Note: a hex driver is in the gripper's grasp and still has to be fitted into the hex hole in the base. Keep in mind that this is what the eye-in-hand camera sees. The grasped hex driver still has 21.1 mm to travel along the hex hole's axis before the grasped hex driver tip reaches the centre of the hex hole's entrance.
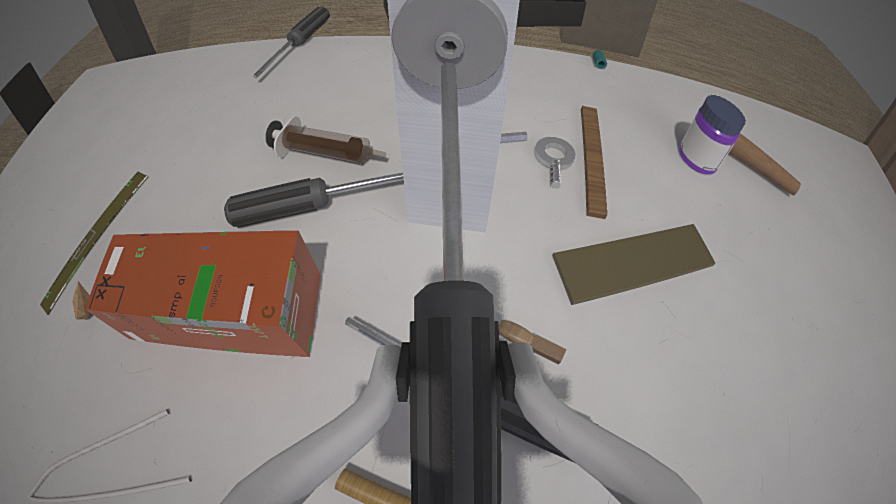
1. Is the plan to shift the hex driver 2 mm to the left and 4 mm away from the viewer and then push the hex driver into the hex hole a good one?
Not yet. Swing the hex driver's back end 12 degrees to the left and 13 degrees toward the viewer, pivoting on its tip. Roll it 16 degrees anticlockwise, as seen from its back end. Then make that move, and guide it straight in.
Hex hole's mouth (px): (449, 47)
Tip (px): (448, 66)
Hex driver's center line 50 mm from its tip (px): (451, 188)
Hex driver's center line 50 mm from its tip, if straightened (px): (422, 160)
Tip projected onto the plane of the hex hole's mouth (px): (455, 40)
